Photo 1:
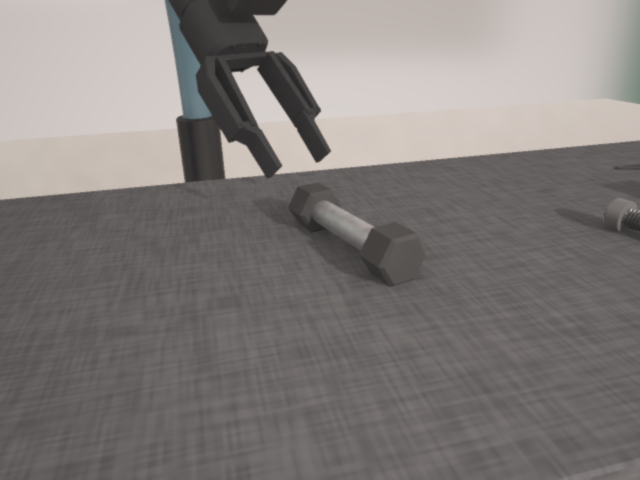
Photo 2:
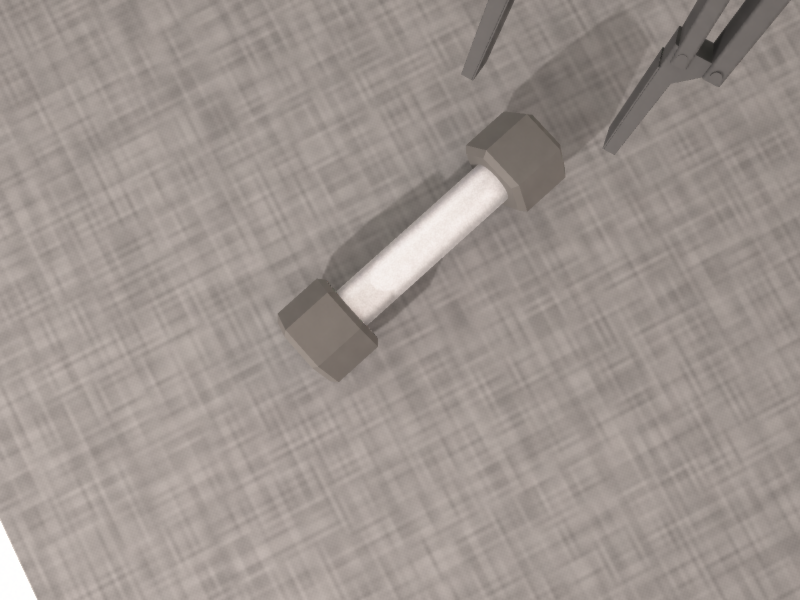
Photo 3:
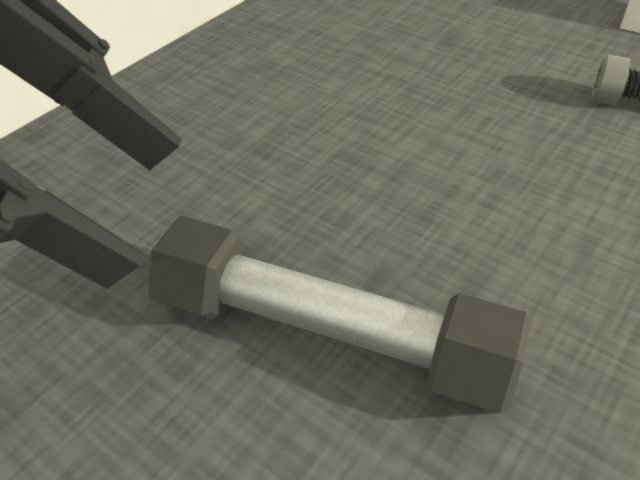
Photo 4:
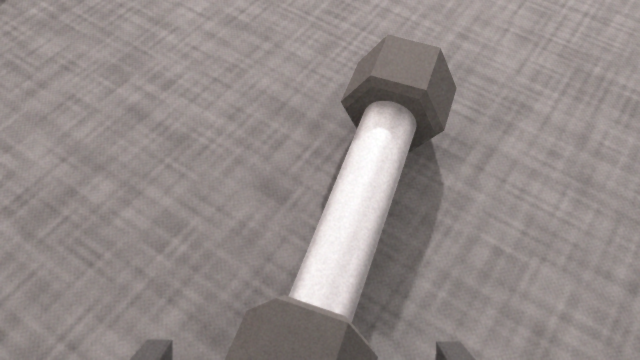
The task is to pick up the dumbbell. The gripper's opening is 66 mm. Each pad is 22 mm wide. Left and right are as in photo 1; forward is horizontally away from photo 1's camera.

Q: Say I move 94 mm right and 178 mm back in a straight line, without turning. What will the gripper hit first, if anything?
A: Nothing
